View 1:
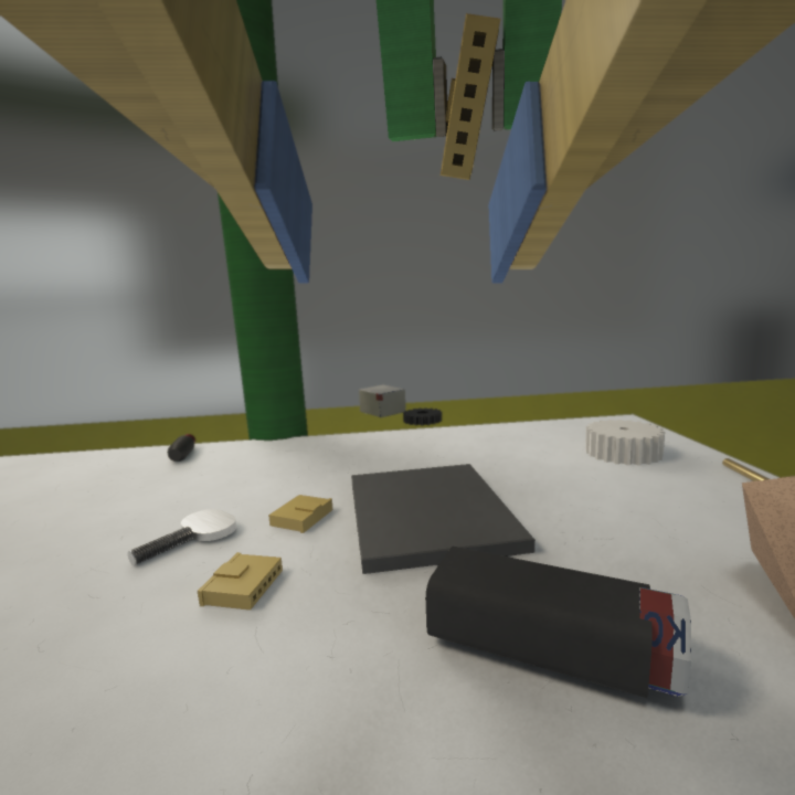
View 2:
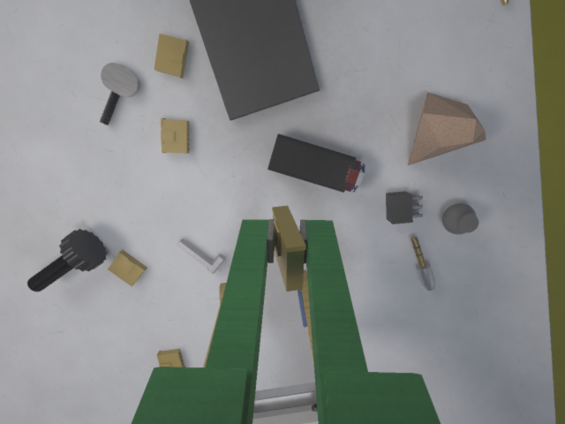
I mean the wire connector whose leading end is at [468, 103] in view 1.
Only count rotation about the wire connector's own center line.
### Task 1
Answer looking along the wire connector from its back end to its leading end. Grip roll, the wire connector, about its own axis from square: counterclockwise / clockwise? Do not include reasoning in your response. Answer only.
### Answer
Counterclockwise
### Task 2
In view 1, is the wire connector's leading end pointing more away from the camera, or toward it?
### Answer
Toward
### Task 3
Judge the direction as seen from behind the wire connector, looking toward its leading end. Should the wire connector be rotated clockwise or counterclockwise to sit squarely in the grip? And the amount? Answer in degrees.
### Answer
Clockwise, 13 degrees
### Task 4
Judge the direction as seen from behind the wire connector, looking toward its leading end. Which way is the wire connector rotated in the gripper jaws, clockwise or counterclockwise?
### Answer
Counterclockwise
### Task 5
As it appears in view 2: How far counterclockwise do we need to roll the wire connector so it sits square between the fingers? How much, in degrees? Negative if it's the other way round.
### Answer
-13
